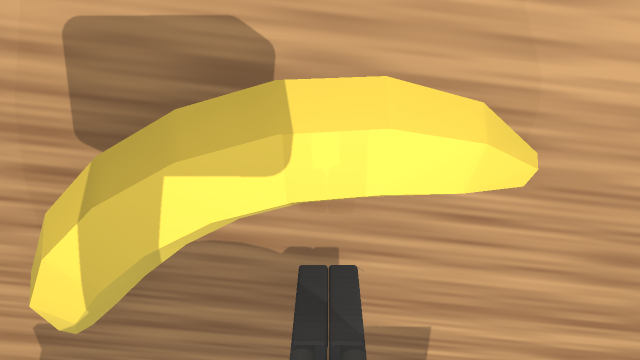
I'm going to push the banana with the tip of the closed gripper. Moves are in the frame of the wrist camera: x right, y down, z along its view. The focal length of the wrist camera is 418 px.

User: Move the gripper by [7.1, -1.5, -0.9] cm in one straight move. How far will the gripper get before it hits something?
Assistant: All the way

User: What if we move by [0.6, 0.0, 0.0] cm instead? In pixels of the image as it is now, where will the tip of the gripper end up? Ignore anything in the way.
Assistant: [353, 301]

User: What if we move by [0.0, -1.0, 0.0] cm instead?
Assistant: [328, 263]

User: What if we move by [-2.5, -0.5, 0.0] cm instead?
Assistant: [230, 282]
